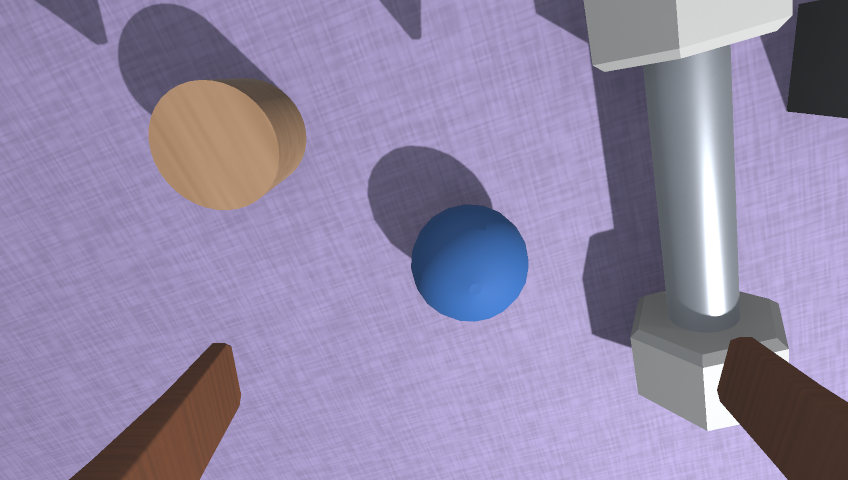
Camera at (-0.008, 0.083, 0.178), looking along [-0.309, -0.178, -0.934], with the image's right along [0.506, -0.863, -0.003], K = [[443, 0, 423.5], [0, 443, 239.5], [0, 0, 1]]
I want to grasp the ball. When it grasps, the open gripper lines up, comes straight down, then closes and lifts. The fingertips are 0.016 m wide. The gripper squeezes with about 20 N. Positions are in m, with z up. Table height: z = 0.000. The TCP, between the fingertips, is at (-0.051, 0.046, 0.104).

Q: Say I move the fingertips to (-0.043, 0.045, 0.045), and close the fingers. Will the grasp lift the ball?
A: No

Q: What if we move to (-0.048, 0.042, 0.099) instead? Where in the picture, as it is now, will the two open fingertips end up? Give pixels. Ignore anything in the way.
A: (269, 353) and (734, 348)

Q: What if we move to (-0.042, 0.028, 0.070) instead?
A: (360, 295) and (719, 291)

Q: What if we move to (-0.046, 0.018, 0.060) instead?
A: (386, 305) and (711, 301)
